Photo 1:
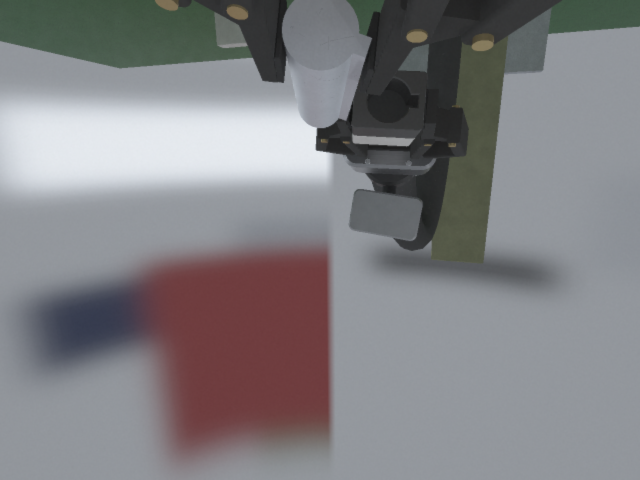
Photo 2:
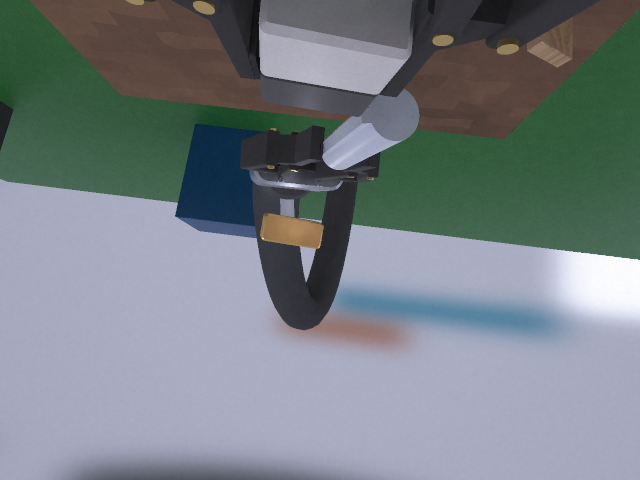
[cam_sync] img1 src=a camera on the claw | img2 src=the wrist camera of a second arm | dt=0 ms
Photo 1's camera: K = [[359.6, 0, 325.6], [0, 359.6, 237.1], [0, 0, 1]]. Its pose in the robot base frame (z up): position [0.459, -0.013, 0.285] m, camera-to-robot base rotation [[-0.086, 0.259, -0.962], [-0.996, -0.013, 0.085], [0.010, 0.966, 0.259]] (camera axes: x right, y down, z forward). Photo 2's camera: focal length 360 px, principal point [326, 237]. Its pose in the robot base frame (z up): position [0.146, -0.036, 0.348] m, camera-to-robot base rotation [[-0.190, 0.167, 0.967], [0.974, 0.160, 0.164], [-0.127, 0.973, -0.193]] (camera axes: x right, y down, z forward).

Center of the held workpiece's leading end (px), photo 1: [320, 105]
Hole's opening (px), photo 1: [389, 99]
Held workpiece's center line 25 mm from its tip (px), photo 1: [320, 88]
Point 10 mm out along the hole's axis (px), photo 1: [391, 93]
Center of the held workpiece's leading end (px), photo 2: [394, 113]
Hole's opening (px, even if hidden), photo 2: [316, 68]
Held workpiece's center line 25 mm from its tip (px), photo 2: [370, 129]
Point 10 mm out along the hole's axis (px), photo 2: [312, 80]
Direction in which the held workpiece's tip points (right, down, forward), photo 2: [0.27, 0.03, -0.96]
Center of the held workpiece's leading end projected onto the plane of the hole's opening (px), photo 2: [404, 104]
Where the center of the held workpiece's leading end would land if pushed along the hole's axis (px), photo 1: [322, 111]
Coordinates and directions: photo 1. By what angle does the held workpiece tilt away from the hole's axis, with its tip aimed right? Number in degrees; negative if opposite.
-6
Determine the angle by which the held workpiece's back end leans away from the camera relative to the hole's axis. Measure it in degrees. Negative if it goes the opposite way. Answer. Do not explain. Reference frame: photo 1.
-1
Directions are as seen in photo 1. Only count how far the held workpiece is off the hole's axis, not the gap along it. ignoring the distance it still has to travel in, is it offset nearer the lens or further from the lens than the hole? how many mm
nearer the lens, 4.7 mm
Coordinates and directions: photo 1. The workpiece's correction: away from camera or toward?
Away from the camera.
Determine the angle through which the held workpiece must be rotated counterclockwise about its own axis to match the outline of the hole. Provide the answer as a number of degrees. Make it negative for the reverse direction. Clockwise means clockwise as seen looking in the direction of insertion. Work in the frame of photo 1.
15
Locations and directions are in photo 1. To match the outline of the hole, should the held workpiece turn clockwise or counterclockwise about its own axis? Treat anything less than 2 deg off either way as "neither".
Counterclockwise
